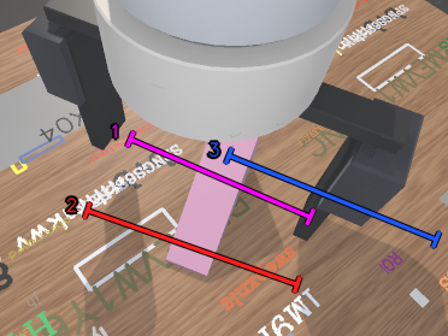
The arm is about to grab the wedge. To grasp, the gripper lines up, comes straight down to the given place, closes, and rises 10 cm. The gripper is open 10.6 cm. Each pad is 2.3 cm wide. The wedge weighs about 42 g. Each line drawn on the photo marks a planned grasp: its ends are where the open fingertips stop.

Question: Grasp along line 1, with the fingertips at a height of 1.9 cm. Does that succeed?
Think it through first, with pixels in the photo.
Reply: Open fingertips: [130, 139] and [310, 217]
Way in: clear.
The fingers overlap it by 2.0 cm from their tips.
Width at the pads: 2.3 cm
Once gripped, the pads press on it head-on.
Weight: about 42 g
Center of mass: [221, 178], 0.1 cm horizontally from the middle of where it's gripped
The pads can hold that.
Answer: Yes
